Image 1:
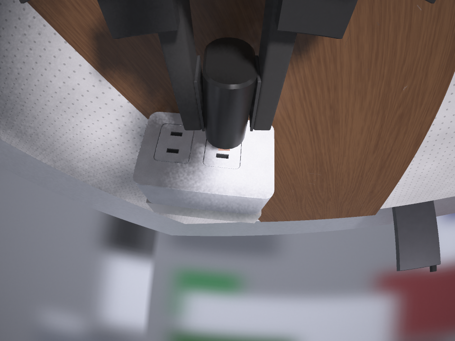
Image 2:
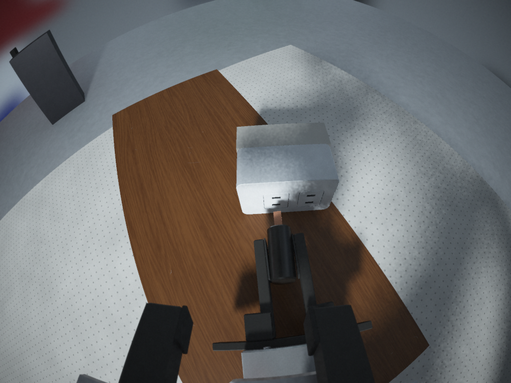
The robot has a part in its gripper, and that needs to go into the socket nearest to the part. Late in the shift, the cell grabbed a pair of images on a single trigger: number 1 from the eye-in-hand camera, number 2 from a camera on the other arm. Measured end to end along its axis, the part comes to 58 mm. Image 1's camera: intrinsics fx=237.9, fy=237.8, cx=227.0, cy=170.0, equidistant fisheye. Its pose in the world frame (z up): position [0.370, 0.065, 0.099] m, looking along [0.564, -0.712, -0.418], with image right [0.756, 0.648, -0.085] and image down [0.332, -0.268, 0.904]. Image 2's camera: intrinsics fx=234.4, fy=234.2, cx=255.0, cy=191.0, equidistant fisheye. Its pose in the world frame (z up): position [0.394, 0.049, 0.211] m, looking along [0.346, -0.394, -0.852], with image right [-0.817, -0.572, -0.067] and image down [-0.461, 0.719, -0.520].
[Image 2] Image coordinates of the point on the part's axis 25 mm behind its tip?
[280, 242]
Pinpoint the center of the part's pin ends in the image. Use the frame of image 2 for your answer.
[277, 214]
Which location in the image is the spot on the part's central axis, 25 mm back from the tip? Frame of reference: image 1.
[226, 112]
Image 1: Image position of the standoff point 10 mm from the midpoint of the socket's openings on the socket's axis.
[224, 138]
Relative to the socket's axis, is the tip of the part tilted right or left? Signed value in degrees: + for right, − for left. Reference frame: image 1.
1
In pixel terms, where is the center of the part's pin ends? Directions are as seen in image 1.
[224, 140]
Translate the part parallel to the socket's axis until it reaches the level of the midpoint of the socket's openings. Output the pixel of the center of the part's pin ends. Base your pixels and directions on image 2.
[276, 198]
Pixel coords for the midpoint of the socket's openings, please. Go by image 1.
[223, 147]
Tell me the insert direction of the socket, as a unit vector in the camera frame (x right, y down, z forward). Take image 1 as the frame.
[-0.07, 0.41, 0.91]
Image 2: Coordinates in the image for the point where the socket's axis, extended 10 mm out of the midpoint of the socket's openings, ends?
[277, 211]
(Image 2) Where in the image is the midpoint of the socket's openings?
[276, 201]
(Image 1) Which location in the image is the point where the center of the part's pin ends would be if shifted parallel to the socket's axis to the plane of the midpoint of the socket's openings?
[222, 153]
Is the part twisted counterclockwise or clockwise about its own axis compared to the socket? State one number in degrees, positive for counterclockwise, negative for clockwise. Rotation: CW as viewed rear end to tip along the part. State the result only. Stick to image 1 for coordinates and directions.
5
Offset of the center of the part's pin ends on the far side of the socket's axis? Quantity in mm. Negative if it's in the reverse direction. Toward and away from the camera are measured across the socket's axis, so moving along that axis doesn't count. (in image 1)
-4.5
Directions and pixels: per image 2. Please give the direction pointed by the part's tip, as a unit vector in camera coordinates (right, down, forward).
[-0.05, -0.85, 0.52]
